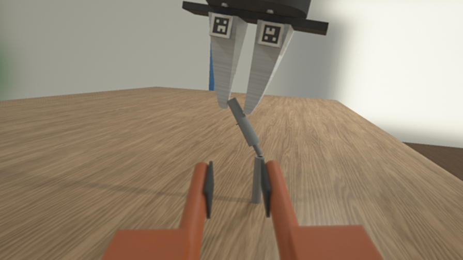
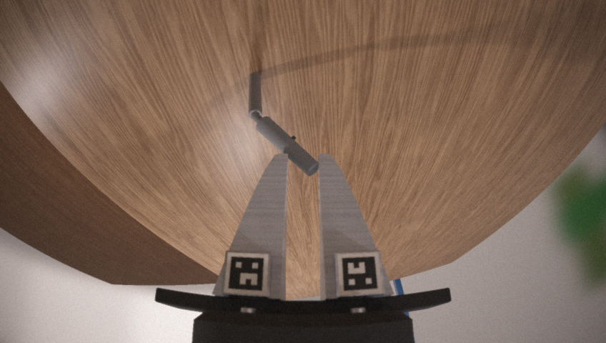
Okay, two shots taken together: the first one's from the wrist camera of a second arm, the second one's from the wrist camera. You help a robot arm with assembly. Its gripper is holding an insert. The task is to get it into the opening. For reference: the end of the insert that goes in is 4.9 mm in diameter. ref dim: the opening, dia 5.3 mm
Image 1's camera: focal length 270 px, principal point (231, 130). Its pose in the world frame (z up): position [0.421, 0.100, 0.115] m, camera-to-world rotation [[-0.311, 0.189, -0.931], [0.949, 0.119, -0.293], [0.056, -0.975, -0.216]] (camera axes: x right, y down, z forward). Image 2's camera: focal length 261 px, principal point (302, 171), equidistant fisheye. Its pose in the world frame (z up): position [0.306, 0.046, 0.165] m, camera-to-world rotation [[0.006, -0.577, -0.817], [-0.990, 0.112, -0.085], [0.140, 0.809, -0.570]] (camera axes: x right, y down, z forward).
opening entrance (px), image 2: (255, 115)
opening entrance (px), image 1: (259, 156)
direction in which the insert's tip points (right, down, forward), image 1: [0.47, 0.88, 0.03]

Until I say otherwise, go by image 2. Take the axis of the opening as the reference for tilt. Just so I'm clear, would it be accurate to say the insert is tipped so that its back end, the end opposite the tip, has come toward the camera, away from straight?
Yes

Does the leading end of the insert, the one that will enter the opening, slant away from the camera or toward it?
away
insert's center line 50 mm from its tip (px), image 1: (233, 103)
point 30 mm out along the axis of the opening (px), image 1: (262, 122)

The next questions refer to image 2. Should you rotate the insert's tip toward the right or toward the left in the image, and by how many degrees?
Toward the right, 32°

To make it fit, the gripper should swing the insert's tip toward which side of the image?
Right
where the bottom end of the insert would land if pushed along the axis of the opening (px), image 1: (259, 157)
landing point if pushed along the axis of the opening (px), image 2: (253, 112)
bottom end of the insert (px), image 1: (260, 154)
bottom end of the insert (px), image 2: (253, 115)

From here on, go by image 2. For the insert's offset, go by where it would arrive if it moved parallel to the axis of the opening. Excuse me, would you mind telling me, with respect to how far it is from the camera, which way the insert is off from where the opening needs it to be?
Too near the camera

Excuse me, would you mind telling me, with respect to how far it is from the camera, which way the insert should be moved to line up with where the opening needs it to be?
Farther from the camera
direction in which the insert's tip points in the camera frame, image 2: [-0.65, -0.62, 0.44]
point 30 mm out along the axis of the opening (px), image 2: (256, 152)

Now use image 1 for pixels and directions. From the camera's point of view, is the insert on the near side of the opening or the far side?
The near side.

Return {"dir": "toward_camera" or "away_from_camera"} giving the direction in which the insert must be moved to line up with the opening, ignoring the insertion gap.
{"dir": "away_from_camera"}
